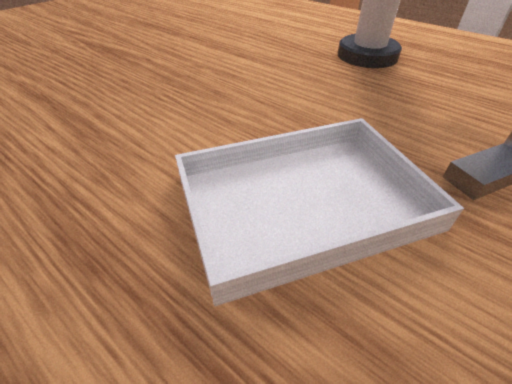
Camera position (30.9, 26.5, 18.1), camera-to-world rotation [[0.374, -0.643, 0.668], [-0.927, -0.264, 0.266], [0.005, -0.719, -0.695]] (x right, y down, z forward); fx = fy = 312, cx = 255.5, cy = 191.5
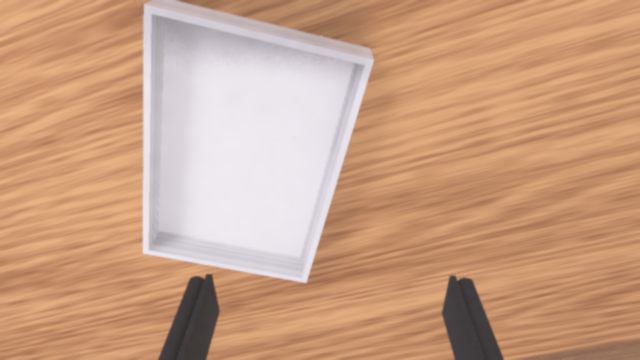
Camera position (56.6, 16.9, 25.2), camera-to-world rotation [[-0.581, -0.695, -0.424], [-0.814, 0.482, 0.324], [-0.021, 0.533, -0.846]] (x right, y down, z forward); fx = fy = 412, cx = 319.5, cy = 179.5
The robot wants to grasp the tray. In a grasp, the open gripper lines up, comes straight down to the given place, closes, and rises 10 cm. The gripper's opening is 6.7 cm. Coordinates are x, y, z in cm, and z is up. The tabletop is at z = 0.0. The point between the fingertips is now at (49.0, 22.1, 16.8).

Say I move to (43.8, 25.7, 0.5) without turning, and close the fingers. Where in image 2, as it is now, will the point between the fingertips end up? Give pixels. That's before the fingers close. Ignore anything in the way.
(330, 179)

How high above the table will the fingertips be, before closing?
0.5 cm

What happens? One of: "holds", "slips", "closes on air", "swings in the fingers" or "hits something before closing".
holds

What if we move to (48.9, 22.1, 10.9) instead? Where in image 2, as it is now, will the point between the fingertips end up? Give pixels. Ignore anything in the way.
(330, 185)

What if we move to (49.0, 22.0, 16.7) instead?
(334, 288)

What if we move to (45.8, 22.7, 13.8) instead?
(365, 286)
